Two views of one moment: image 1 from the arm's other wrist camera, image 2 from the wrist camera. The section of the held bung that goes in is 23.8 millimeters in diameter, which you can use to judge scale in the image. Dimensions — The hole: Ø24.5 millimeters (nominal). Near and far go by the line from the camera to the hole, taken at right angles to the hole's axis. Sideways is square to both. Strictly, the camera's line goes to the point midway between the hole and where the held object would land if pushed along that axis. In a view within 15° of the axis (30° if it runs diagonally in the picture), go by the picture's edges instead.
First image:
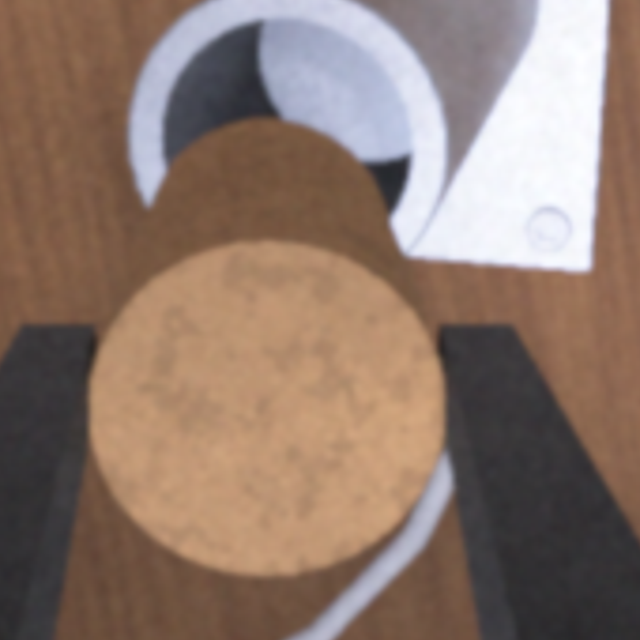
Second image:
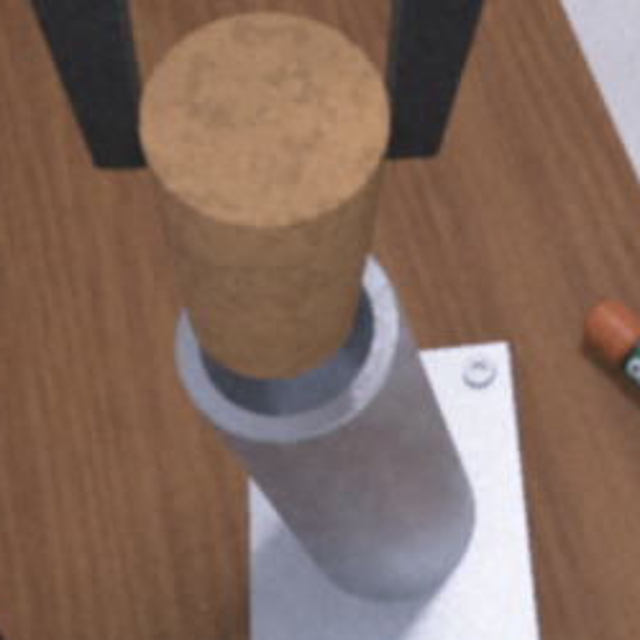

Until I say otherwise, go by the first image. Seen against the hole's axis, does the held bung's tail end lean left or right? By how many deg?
right, 12.4°

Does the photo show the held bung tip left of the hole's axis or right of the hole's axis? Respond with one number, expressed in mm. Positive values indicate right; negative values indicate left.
+2.1

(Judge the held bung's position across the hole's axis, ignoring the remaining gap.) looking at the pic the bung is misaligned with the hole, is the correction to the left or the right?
to the left

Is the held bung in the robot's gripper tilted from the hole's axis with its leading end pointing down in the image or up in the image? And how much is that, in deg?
up, 0.5°

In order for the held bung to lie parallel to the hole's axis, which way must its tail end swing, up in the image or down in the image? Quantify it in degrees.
up, 0.5°

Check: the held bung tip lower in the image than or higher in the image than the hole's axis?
lower

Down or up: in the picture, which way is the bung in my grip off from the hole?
down

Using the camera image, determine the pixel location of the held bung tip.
(267,235)

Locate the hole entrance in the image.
(285,145)

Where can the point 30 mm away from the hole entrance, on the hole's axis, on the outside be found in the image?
(210,230)

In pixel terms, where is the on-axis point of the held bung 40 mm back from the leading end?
(267,395)

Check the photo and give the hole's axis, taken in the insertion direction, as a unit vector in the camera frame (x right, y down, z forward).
[0.21, -0.32, 0.92]

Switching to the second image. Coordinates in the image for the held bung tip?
(271,299)

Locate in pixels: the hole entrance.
(285,330)

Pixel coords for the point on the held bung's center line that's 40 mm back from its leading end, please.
(265,133)

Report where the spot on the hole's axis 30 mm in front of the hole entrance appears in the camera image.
(229,229)

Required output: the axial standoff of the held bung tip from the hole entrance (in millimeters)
17.7 mm

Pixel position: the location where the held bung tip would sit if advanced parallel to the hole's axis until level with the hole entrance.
(302,354)

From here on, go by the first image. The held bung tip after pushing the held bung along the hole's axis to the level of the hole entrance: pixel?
(307,185)
